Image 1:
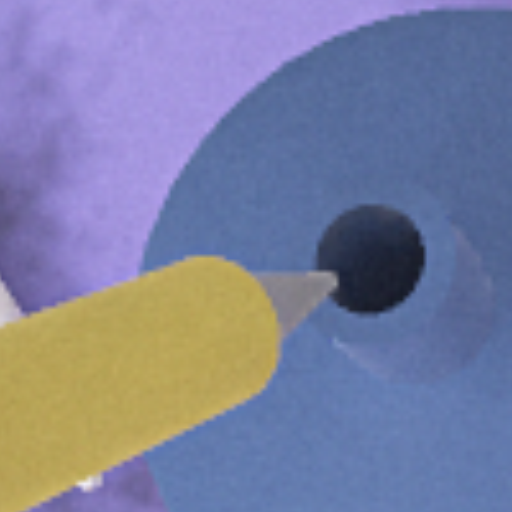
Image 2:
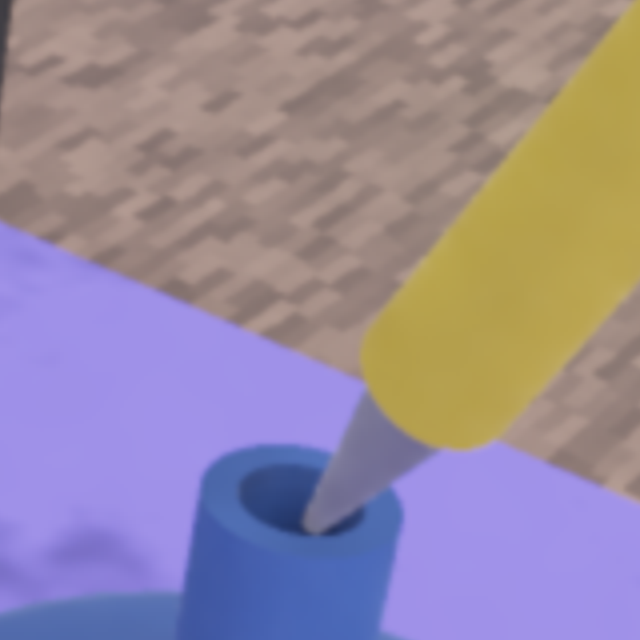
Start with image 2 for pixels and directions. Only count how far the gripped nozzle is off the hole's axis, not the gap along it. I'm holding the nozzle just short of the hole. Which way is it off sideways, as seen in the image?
Right.

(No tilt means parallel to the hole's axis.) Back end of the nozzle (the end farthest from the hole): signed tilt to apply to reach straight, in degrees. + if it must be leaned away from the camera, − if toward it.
20°

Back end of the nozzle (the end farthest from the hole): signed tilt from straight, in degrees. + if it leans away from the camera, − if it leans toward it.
-20°

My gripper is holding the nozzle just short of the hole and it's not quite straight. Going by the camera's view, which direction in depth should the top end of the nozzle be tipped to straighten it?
Away from the camera

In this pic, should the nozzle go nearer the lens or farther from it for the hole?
Farther

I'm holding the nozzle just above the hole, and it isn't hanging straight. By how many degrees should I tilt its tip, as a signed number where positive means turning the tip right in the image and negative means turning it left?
19°

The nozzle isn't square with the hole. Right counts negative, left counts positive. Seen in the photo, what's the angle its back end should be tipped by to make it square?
19°
